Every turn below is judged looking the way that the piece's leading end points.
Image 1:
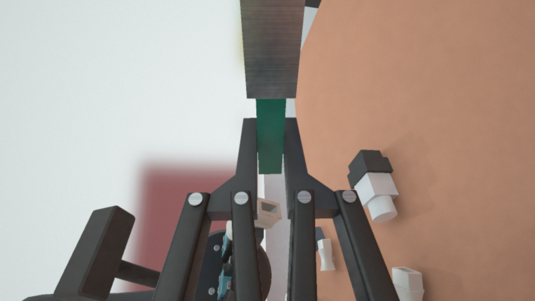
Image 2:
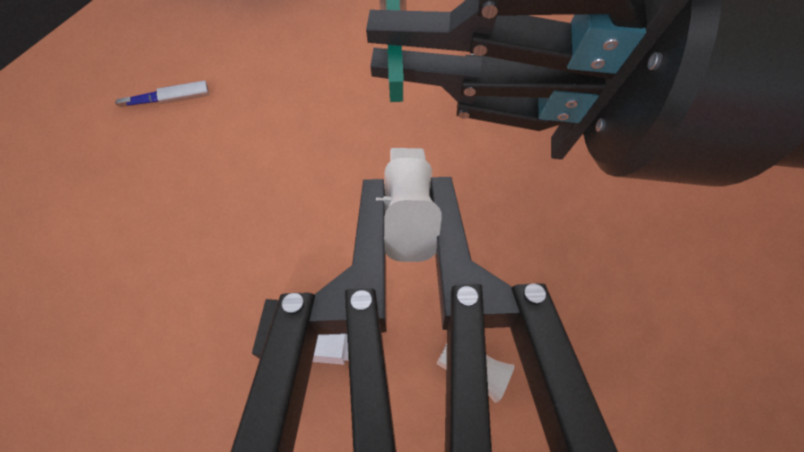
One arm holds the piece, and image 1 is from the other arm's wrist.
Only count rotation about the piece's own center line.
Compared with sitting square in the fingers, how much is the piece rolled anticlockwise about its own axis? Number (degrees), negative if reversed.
-4

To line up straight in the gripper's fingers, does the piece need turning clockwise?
No
